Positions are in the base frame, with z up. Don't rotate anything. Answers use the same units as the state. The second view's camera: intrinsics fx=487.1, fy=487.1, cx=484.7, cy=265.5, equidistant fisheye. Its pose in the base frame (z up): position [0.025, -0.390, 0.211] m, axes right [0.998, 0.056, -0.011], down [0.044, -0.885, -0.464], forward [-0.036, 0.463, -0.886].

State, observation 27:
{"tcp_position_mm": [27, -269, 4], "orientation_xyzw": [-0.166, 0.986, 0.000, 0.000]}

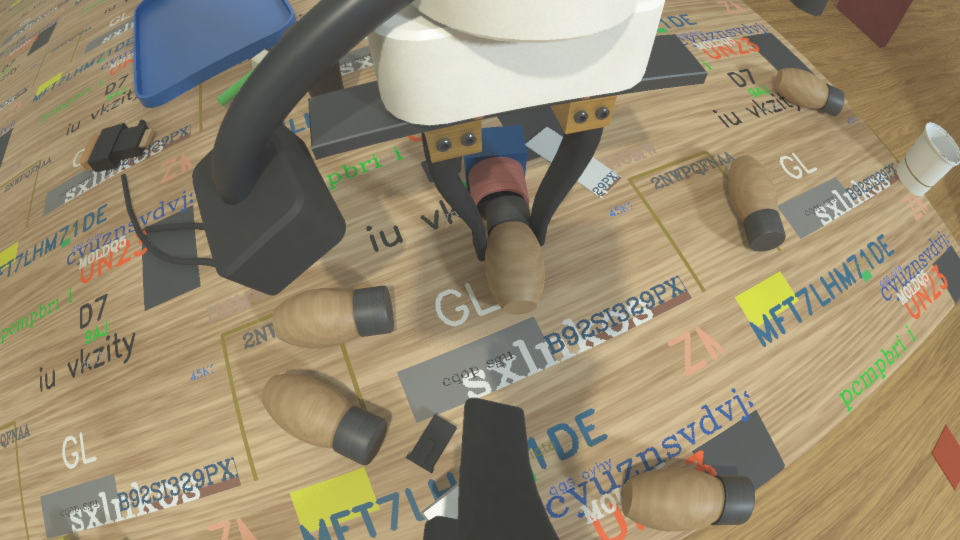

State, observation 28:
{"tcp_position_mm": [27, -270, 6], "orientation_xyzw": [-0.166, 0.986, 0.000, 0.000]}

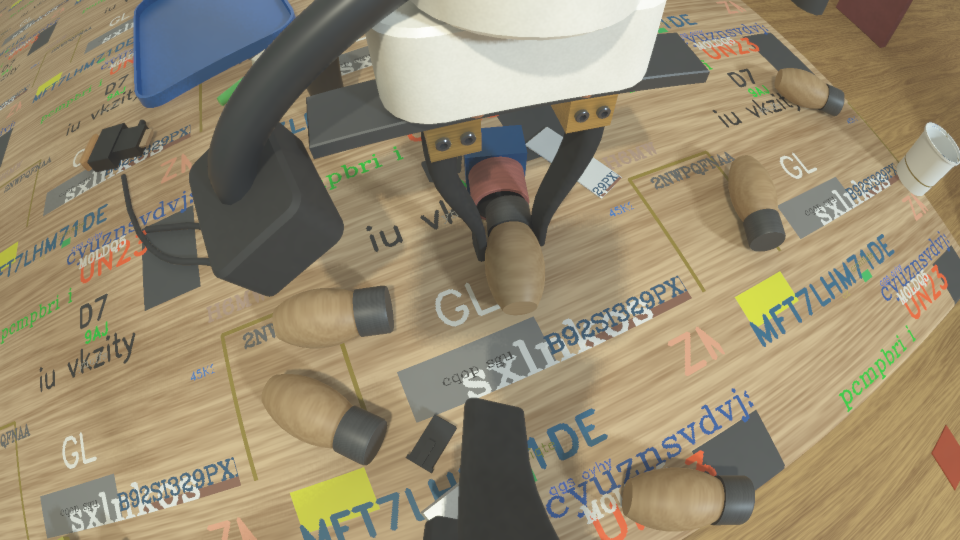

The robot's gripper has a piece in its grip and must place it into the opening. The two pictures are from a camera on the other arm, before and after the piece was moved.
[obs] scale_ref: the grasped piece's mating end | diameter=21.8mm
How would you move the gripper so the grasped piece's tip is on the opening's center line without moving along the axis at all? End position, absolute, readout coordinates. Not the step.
[24, -270, 6]

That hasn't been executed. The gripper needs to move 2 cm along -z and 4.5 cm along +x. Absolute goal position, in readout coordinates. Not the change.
[72, -270, -14]

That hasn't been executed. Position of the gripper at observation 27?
[27, -269, 4]
